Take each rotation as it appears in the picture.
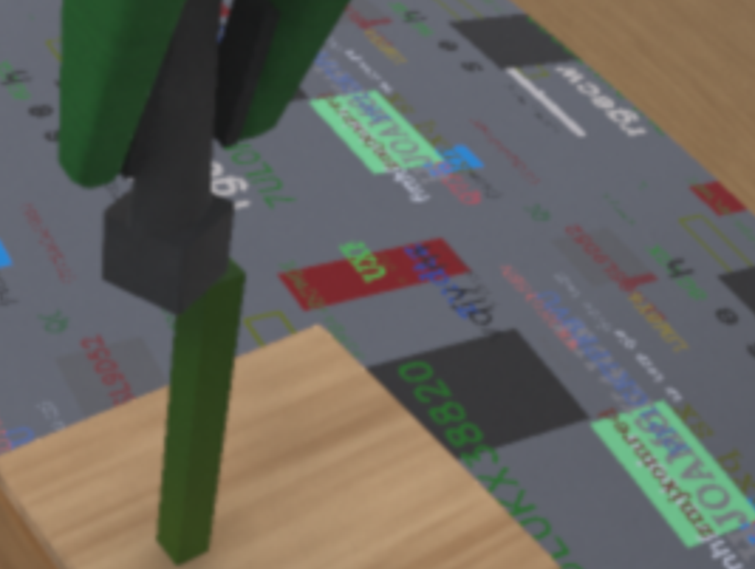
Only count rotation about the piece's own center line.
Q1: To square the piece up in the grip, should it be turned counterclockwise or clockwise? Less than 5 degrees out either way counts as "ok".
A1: Clockwise
